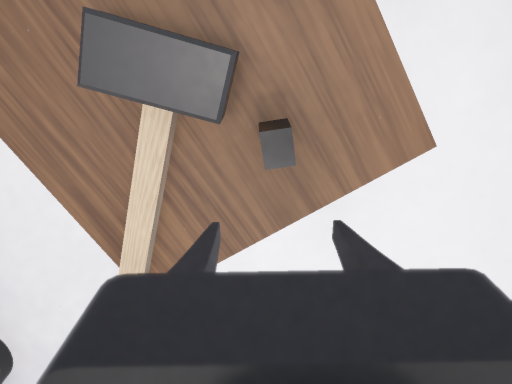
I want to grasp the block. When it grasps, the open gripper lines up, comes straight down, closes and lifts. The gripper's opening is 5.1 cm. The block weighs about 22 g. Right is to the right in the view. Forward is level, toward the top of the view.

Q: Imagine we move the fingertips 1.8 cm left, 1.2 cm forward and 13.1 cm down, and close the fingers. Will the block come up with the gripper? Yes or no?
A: No

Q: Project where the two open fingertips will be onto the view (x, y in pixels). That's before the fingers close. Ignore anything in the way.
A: [212, 138] and [276, 137]

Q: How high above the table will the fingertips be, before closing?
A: 0.7 cm

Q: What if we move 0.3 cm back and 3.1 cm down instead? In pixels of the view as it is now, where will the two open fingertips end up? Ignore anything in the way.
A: [225, 207] and [319, 206]

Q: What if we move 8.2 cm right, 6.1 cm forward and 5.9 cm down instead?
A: [376, 79] and [470, 77]

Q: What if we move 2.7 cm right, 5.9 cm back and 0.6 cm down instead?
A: [275, 322] and [371, 321]

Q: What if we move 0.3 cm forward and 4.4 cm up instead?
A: [207, 287] and [361, 285]
